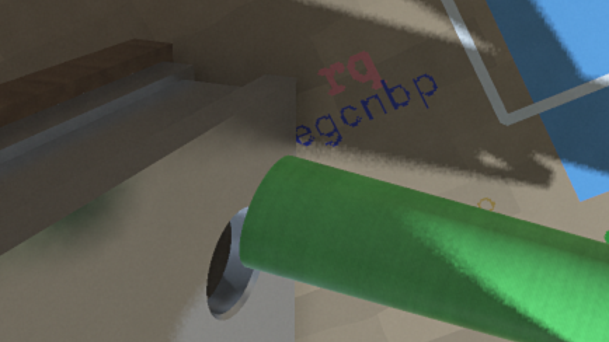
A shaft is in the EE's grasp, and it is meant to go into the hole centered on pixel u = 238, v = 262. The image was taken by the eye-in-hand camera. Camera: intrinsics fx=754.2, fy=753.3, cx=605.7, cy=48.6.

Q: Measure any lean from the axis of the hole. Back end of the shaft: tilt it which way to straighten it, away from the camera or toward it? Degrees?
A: Toward the camera, 4°
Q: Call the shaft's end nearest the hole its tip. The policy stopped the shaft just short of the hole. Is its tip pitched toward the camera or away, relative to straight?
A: Its tip is pitched toward the camera.
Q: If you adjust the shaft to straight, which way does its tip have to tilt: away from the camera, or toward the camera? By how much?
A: Away from the camera, 4 degrees
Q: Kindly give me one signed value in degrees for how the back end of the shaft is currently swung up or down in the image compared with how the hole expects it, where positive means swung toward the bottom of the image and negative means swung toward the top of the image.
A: +8°
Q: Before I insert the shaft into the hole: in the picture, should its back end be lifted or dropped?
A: Lifted
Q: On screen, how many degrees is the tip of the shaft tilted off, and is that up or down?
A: 8°, up
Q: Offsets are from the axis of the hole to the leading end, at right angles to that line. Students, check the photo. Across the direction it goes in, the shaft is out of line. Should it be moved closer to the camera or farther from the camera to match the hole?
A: Farther
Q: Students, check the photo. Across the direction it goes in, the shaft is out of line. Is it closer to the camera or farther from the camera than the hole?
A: Closer
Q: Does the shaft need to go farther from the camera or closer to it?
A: Farther from the camera, by 24.7 mm.
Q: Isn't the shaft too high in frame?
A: Yes
